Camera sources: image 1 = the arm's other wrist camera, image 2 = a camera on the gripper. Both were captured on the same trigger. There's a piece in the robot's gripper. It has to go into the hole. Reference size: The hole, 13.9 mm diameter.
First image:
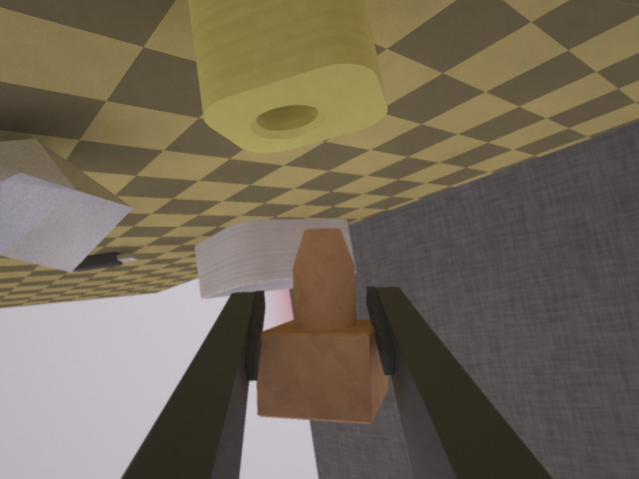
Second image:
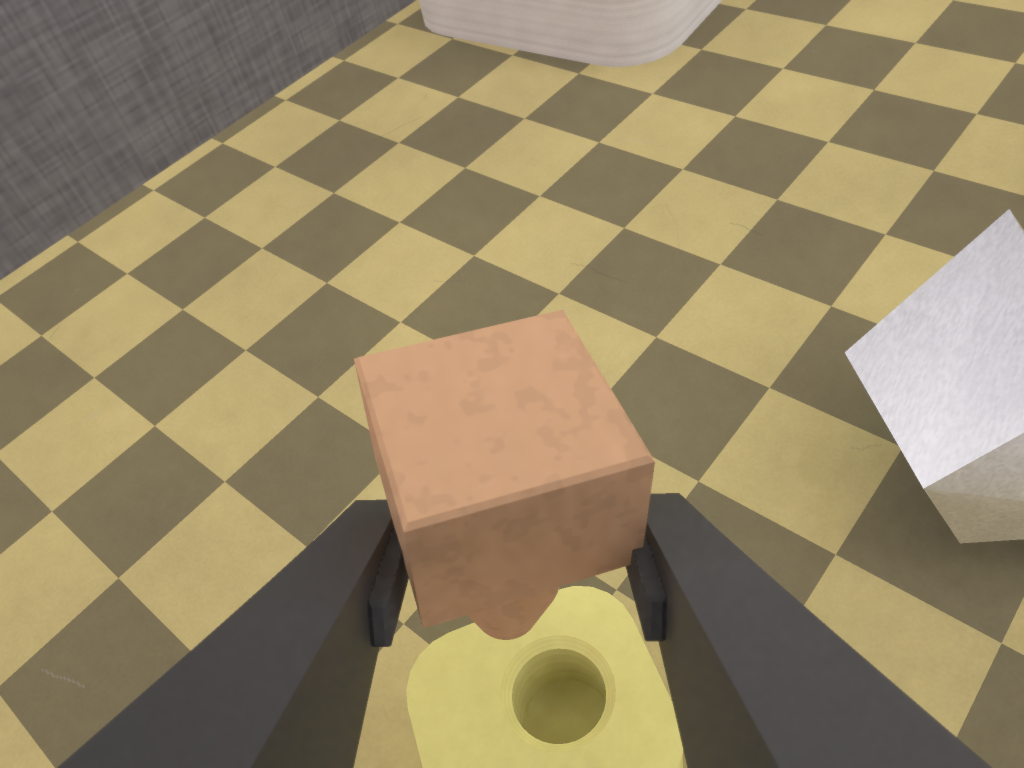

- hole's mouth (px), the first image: (288, 123)
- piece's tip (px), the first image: (322, 229)
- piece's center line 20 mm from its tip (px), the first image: (325, 323)
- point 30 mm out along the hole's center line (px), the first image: (310, 256)
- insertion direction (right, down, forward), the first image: [-0.16, -0.97, 0.16]
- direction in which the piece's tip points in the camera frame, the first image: [-0.03, -1.00, 0.06]
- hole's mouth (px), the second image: (557, 691)
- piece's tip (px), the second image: (506, 611)
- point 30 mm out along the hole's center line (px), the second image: (528, 600)
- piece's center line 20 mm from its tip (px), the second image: (500, 512)
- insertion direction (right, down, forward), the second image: [0.15, 0.64, 0.75]
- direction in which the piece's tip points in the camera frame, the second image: [0.03, 0.72, 0.69]
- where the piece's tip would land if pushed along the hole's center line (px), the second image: (533, 683)
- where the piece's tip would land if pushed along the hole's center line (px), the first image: (304, 123)
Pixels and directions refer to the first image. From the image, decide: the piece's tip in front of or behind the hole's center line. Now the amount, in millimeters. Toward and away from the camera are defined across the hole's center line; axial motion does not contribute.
behind, 1.6 mm
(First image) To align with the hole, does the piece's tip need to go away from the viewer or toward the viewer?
toward
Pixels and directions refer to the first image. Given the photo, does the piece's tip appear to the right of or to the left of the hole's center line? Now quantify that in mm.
right, 3.5 mm
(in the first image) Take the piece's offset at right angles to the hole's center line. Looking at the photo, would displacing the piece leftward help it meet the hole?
Yes
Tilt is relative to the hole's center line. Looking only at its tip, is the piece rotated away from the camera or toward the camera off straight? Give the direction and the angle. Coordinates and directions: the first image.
Toward the camera, 6°
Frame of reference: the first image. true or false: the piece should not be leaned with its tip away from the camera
false
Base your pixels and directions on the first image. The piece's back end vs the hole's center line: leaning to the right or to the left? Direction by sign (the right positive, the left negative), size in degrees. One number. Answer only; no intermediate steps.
-8
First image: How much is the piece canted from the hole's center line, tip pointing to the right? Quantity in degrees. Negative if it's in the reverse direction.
8
